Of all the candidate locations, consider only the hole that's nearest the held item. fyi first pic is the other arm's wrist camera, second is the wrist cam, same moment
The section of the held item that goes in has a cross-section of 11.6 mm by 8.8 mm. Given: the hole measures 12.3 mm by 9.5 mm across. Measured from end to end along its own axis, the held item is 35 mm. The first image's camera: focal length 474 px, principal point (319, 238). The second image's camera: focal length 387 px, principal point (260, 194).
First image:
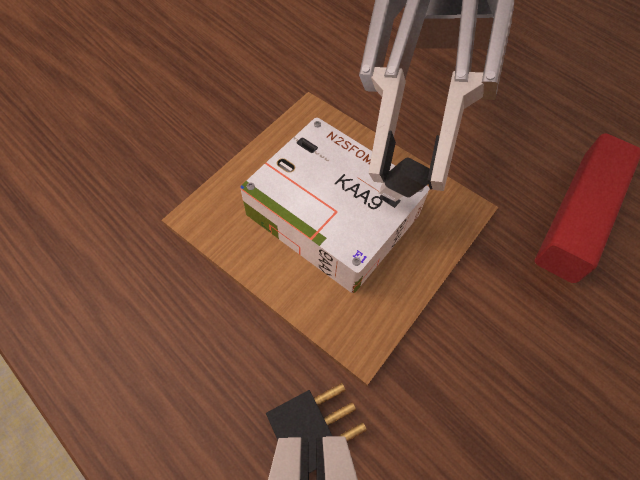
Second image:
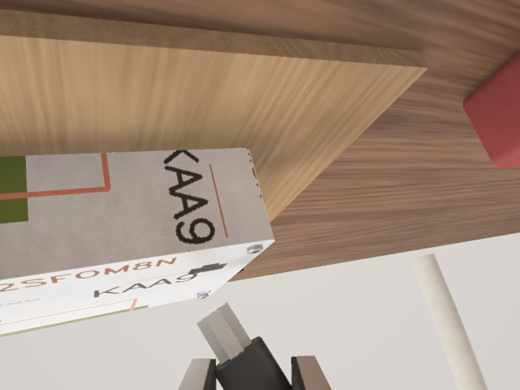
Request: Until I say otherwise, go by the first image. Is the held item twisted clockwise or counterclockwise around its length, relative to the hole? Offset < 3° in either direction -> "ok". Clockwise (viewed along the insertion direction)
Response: counterclockwise
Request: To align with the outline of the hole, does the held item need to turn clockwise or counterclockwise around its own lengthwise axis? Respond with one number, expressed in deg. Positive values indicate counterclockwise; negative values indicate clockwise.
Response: -20
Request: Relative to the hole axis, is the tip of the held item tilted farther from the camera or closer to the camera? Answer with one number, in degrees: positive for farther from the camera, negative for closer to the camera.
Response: 9
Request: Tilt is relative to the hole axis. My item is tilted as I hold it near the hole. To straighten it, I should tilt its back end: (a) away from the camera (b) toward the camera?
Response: a
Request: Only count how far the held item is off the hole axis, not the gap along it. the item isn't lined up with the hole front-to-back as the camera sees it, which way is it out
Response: forward, toward the camera
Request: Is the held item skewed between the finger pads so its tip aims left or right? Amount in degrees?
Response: left, 32°
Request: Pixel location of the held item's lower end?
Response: (388, 193)
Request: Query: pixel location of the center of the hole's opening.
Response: (389, 199)
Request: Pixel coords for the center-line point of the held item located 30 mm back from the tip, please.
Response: (411, 175)
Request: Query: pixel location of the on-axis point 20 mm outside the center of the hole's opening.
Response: (395, 180)
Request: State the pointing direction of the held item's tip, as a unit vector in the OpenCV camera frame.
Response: [-0.29, 0.24, 0.93]
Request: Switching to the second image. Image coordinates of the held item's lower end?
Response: (212, 312)
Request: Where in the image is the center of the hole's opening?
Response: (207, 269)
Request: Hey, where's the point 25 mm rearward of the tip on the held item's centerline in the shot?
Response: (254, 380)
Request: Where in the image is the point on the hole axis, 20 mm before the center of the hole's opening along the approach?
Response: (220, 331)
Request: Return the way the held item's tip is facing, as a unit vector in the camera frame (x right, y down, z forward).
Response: [-0.55, -0.82, 0.16]
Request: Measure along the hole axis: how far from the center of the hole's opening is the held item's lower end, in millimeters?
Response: 13.2 mm
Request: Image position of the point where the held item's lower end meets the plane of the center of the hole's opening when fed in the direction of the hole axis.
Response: (204, 273)
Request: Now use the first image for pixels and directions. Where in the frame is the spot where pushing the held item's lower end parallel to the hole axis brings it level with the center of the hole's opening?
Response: (385, 204)
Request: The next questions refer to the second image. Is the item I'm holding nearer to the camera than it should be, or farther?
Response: It's farther than it should be.
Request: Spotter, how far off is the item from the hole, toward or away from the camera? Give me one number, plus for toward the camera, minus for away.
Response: -5.3 mm
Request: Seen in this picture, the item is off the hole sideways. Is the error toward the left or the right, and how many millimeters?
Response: Toward the left, 1.3 mm
